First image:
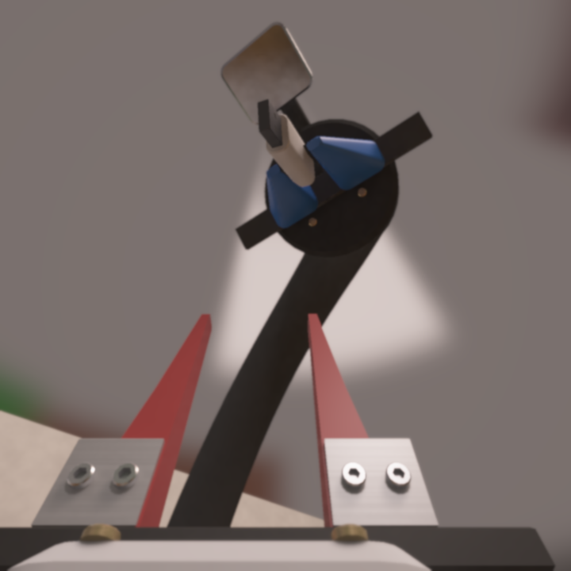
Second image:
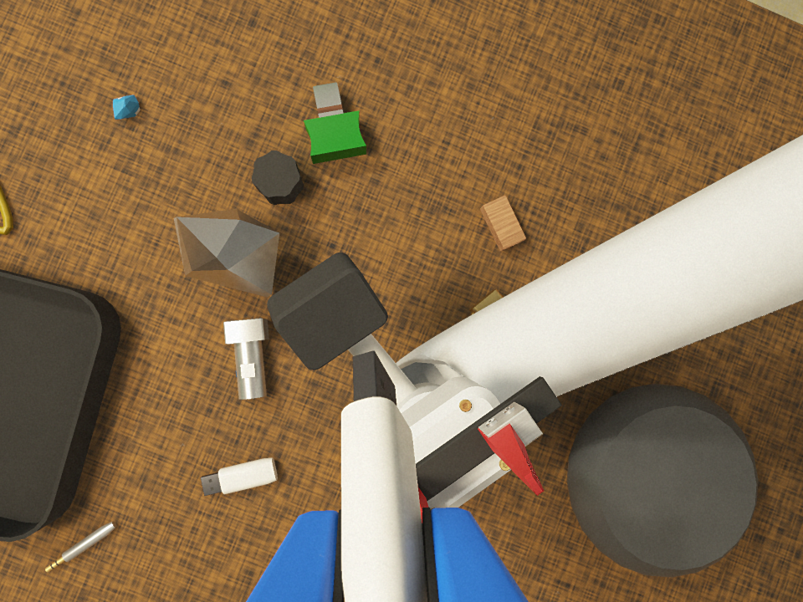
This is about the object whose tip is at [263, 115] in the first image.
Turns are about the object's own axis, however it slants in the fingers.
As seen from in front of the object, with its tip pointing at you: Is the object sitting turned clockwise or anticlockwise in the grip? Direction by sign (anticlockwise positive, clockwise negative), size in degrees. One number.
-20
